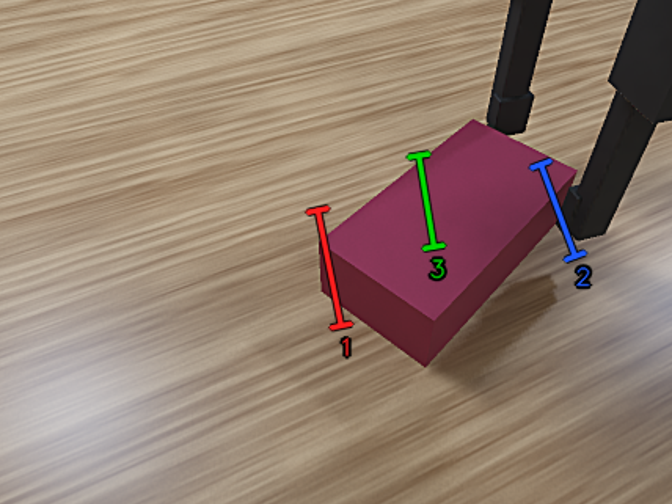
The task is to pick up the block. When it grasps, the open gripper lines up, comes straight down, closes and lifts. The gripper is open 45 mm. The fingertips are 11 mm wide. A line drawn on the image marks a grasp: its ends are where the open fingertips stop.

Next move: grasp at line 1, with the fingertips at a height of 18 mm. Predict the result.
It slips out as the fingers close.
